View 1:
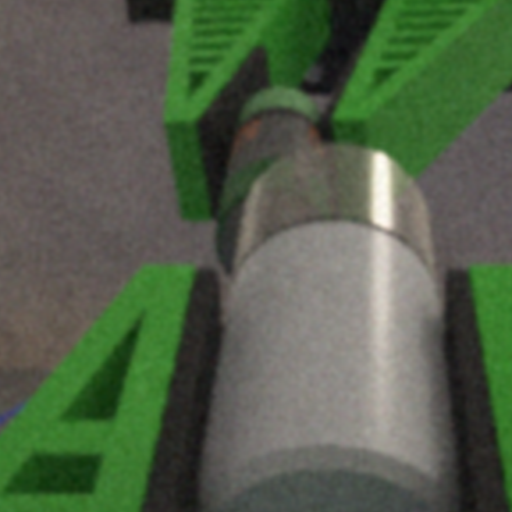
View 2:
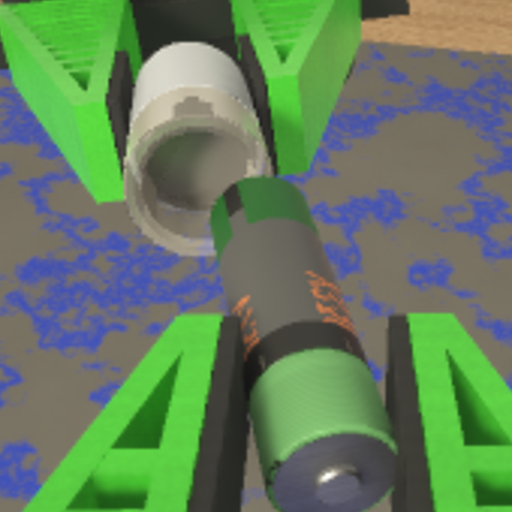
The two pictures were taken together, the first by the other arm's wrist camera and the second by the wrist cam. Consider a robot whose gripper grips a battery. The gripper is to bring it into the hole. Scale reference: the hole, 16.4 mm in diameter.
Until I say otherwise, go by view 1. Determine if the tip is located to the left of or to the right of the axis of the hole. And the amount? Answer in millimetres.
7.3 mm left
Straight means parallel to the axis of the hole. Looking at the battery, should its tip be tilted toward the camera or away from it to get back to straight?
away
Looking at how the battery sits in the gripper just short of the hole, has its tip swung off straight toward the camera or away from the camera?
Its tip has swung 10° toward the camera.
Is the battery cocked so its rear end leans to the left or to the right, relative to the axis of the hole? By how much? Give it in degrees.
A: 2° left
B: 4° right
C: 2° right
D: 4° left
A
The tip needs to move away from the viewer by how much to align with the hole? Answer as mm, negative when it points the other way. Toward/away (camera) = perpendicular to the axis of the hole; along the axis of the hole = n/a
-5.1
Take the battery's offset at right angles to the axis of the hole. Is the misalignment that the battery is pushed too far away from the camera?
Yes
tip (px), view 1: (273, 243)
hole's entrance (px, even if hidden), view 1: (335, 225)
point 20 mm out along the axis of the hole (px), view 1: (337, 147)
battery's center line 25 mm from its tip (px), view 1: (277, 178)
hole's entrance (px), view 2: (200, 189)
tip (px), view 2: (259, 218)
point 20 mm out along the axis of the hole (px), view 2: (205, 246)
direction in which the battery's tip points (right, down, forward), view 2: [-0.22, -0.62, 0.75]
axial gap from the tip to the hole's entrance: 3.3 mm
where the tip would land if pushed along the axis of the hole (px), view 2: (257, 210)
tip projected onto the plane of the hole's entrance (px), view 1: (271, 257)
